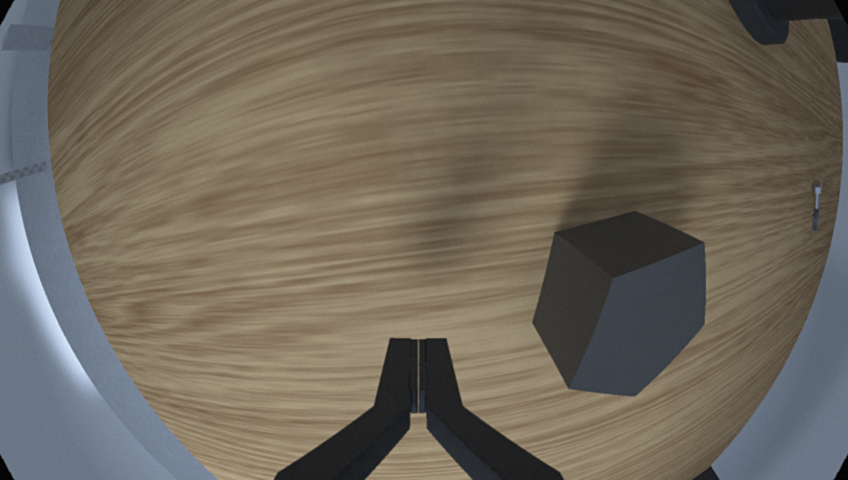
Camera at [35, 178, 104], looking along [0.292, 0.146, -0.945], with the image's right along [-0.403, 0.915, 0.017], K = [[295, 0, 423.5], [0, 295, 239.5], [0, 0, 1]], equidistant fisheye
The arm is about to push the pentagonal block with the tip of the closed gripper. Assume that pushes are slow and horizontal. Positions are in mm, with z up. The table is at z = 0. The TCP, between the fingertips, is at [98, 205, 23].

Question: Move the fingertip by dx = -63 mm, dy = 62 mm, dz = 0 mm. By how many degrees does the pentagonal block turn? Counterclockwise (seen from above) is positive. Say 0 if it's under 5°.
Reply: -36
